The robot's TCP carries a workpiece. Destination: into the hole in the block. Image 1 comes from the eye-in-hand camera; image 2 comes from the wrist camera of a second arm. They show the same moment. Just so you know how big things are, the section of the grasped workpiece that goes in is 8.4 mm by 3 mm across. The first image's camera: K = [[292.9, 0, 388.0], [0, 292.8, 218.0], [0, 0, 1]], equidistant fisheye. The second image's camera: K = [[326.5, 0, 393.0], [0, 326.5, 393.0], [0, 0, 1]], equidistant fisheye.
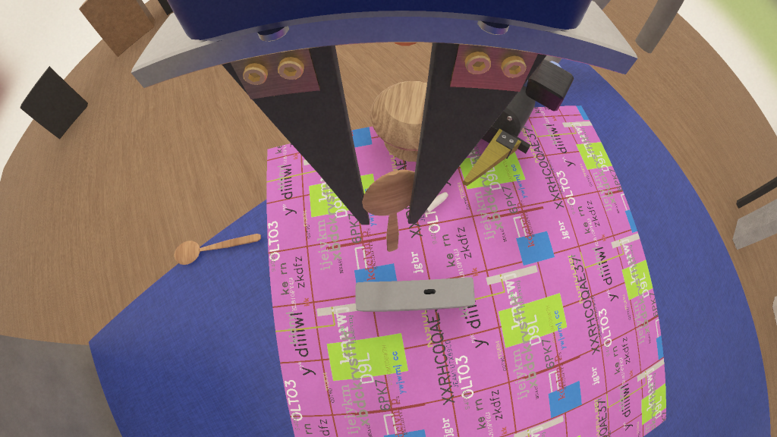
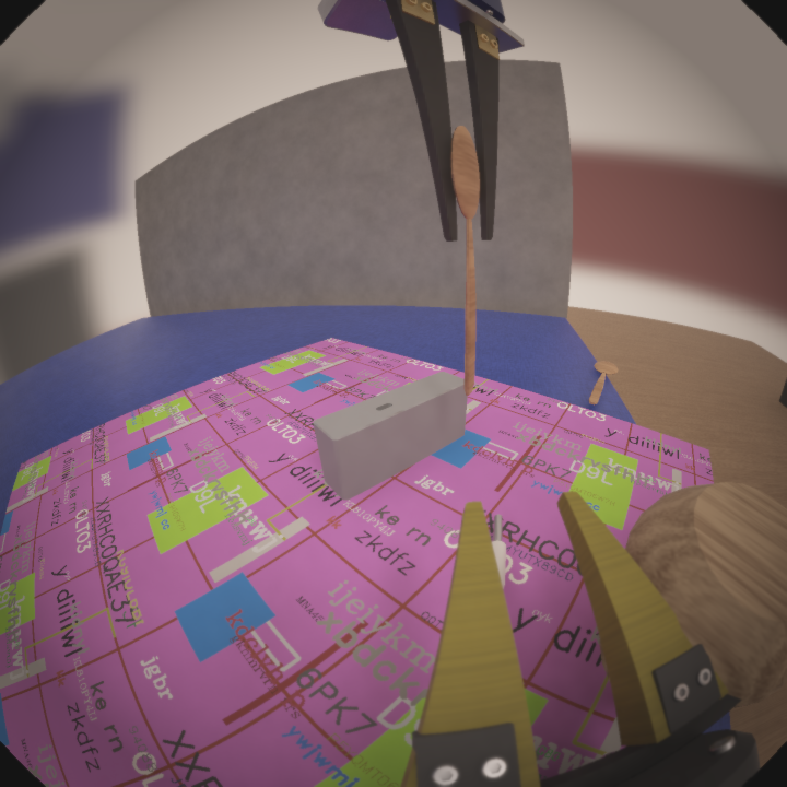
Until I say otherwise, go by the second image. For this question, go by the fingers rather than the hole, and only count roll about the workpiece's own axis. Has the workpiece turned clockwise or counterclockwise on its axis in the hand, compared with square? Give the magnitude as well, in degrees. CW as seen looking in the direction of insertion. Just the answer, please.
17 deg counterclockwise

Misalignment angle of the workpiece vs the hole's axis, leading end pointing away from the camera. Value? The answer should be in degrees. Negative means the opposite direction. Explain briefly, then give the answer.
If it were straight, the workpiece would be seen about 64° from end-on
It's seen about 62° from end-on
Its tail end leans 64 - 62 = 2° closer to the camera, so its leading end points farther from the camera
=> 2

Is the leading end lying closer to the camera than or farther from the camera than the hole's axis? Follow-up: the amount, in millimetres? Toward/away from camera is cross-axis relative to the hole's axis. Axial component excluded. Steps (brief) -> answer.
Leading end at [468, 393], hole at [384, 406]
Gap along the axis ≈ 9.8 mm
Pushed straight in, it lands at [467, 411]
Its miss has a component of 3.9 px closer to the camera
Scale that way ≈ 0.95 px/mm
Offset = 3.9 / 0.95 = 4.1 mm
=> 4.1 mm closer

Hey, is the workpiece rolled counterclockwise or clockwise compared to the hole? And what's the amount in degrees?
17 deg counterclockwise

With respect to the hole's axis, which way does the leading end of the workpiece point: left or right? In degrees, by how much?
2 deg right

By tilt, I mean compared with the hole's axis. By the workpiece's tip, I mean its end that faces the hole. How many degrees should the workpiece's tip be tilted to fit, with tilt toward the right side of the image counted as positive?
-2°
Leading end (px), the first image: [392, 249]
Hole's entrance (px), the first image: [429, 291]
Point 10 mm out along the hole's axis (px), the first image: [430, 290]
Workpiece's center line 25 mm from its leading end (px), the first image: [392, 241]
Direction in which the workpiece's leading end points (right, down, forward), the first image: [0.01, 0.33, 0.94]
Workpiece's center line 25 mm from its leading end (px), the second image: [470, 344]
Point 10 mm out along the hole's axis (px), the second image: [383, 389]
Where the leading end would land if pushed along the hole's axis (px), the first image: [392, 252]
